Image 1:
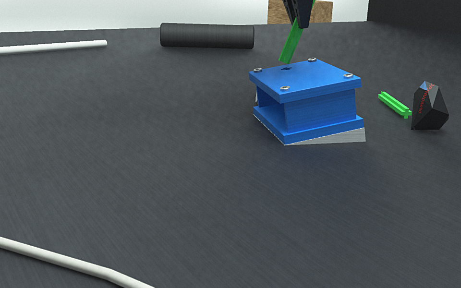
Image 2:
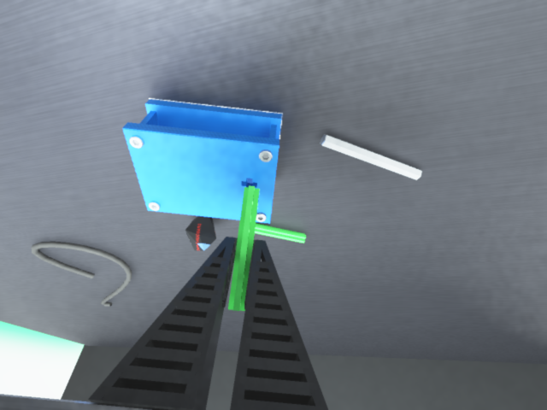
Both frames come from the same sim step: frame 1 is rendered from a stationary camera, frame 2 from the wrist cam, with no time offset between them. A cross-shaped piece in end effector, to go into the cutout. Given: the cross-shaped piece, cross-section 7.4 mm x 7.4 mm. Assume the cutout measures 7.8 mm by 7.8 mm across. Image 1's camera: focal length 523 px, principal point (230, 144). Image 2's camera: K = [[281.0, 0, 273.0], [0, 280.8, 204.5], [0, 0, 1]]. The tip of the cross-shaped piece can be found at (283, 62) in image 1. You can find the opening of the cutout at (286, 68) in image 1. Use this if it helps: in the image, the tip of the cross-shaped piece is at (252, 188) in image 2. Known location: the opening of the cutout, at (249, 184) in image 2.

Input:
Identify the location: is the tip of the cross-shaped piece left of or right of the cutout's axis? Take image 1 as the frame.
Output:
Left

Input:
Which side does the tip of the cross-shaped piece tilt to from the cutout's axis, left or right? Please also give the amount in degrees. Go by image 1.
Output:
29 degrees left

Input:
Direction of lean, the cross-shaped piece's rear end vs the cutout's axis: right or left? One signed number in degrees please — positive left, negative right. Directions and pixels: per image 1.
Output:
-29

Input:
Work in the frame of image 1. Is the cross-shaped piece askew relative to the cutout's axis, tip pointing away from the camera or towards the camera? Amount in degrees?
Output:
10 degrees towards

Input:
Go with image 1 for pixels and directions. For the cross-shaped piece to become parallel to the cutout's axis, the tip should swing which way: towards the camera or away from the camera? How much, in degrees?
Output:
10 degrees away

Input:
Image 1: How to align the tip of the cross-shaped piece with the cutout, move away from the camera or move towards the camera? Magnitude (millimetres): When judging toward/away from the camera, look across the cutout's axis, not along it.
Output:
1.5 mm towards

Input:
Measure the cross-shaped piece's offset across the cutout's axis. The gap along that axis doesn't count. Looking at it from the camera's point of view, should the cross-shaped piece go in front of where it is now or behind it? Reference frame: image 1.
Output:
front

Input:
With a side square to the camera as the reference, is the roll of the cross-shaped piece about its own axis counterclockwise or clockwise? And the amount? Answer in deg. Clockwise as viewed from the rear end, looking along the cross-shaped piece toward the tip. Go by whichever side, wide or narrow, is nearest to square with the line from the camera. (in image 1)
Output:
Unclear from this view: somewhere between 16 degrees clockwise and 27 degrees counterclockwise. A closer look or another angle would help.
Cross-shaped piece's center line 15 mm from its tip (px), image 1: (292, 41)
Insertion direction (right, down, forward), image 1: [0.14, 0.93, 0.35]
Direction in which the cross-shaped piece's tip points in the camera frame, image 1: [-0.36, 0.91, 0.22]
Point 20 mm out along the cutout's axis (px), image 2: (243, 212)
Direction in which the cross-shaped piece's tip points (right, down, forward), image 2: [0.10, -0.95, 0.28]
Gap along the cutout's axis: 4.3 mm
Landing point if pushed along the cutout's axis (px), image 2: (253, 183)
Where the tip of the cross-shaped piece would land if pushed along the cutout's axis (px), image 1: (284, 68)
